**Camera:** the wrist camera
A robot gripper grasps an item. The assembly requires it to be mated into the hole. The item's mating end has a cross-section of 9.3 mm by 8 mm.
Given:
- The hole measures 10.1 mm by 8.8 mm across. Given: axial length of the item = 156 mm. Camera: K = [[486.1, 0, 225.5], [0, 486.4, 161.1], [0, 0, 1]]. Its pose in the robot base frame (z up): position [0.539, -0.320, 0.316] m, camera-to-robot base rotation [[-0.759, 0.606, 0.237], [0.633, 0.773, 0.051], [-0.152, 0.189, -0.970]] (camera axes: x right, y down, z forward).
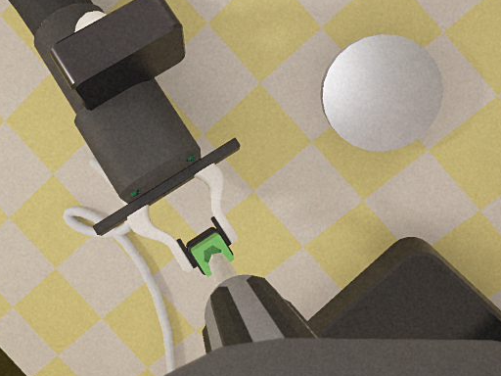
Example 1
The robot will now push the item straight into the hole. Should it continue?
No. Roll the item 23 degrees anticlockwise, as seen from its tail end. Then slide it straight in.
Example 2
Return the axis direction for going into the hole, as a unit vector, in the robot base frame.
[0.37, 0.00, -0.93]
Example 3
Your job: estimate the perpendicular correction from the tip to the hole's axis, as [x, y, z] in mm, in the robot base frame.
[0.1, 0.0, 0.0]
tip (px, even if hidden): (217, 261)
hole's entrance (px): (213, 255)
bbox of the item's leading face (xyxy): [209, 253, 225, 269]
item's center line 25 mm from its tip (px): (223, 272)
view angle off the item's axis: 12 degrees
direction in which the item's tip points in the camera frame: [-0.11, 0.02, 0.99]
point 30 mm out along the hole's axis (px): (220, 265)
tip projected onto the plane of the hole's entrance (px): (213, 255)
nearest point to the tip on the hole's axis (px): (217, 261)
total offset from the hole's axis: 0 mm
